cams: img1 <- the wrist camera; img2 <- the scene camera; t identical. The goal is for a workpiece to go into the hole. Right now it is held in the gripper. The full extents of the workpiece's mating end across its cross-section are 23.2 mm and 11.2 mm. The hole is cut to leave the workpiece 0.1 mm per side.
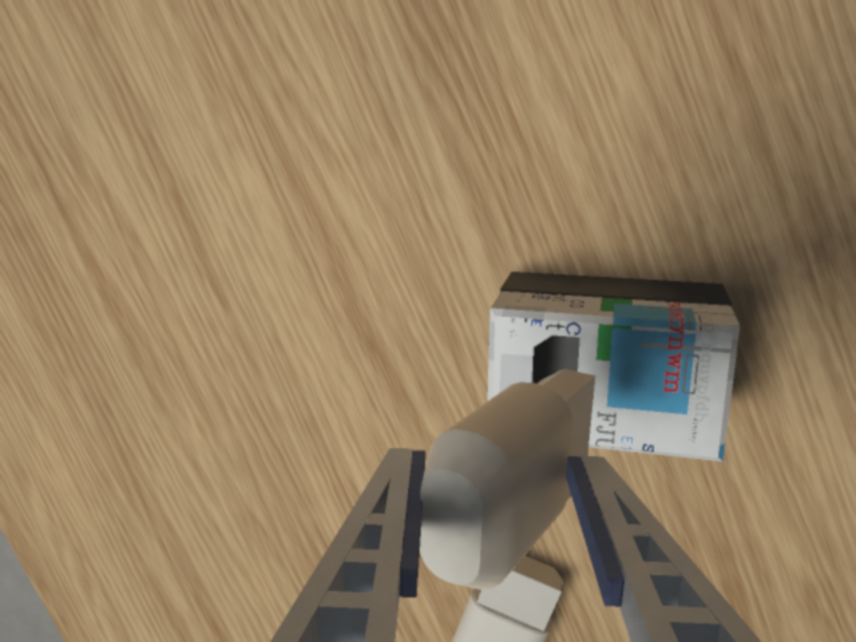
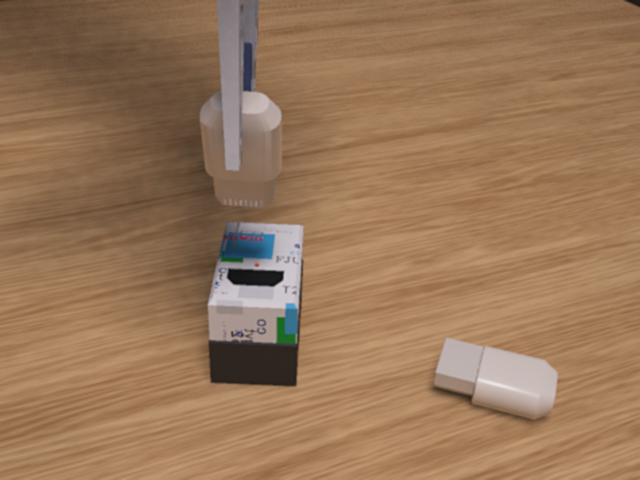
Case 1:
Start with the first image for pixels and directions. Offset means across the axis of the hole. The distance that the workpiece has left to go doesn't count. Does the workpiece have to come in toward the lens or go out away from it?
out
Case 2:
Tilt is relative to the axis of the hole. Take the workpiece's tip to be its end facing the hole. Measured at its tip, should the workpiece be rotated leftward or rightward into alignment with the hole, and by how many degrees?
Leftward, 17°
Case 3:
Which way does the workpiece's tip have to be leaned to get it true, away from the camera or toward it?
Away
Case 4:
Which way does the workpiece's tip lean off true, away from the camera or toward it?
Toward
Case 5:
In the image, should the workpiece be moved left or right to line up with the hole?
Left
